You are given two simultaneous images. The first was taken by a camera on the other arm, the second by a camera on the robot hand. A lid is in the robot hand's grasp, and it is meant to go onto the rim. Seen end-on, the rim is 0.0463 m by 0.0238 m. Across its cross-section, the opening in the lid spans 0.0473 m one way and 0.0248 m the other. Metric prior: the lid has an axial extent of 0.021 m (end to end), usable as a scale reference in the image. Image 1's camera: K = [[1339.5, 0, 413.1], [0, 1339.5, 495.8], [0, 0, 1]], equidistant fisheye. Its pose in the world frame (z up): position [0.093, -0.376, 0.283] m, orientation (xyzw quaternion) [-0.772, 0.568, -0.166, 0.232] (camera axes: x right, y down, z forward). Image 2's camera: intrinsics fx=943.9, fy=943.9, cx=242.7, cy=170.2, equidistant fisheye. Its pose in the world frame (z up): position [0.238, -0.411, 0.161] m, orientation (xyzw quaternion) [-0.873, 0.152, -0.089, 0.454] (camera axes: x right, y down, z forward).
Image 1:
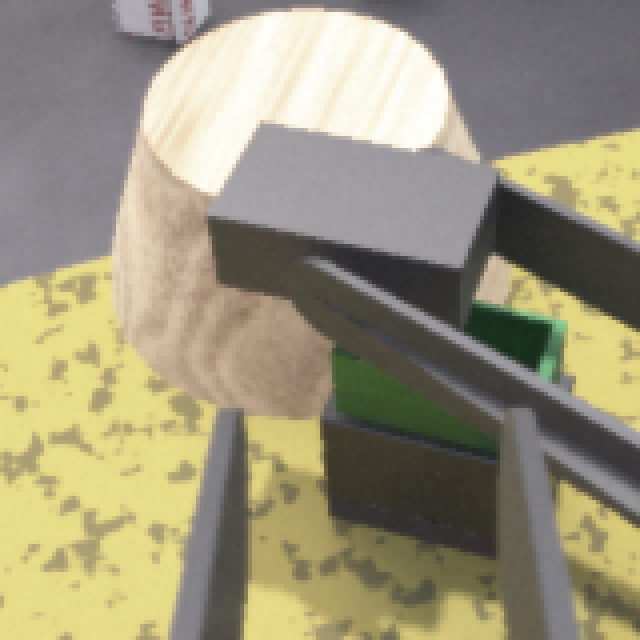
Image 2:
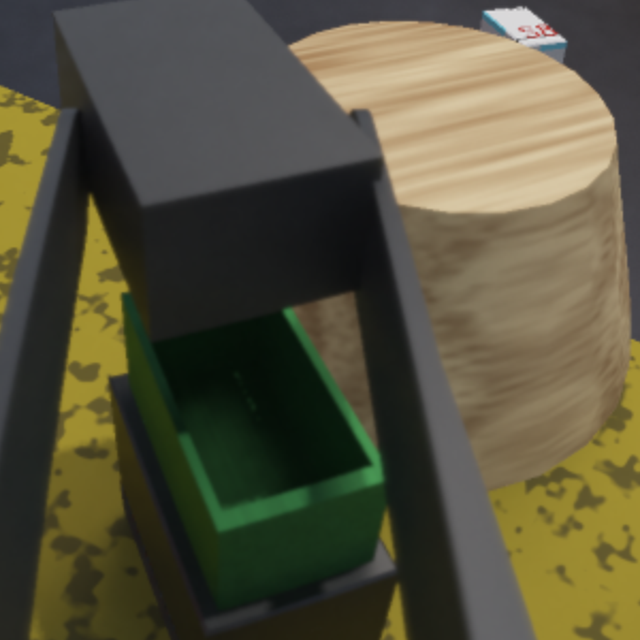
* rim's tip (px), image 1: (450, 336)
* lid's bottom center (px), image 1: (358, 261)
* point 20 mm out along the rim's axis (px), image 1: (452, 273)
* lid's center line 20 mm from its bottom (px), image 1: (354, 192)
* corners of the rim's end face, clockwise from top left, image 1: (366, 274), (568, 321), (541, 404), (330, 353)
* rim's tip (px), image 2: (244, 379)
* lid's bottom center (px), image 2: (197, 199)
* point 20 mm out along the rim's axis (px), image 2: (247, 272)
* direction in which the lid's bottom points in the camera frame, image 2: [-0.02, 0.82, 0.57]
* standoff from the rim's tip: 17.4 mm
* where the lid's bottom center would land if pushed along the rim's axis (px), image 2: (198, 289)
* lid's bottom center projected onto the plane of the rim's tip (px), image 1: (362, 316)

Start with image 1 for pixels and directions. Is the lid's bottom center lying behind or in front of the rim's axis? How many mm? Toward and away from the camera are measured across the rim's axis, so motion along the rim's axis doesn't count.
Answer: behind, 6.3 mm

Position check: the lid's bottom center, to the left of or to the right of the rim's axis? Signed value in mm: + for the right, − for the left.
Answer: -19.0

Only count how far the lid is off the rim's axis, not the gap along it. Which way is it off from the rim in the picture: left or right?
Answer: Left

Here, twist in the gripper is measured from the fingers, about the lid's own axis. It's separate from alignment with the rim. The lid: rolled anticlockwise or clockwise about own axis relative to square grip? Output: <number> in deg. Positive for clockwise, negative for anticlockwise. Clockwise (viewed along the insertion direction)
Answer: -19

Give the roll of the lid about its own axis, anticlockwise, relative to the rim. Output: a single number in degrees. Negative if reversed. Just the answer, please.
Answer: 0

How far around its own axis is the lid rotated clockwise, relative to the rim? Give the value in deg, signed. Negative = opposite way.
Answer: 0

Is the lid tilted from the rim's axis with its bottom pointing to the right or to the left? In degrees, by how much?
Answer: 0°

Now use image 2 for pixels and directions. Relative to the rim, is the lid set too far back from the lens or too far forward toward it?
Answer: Too far back from the lens, 18.9 mm.

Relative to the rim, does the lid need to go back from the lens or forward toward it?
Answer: Forward toward the lens, 18.9 mm.
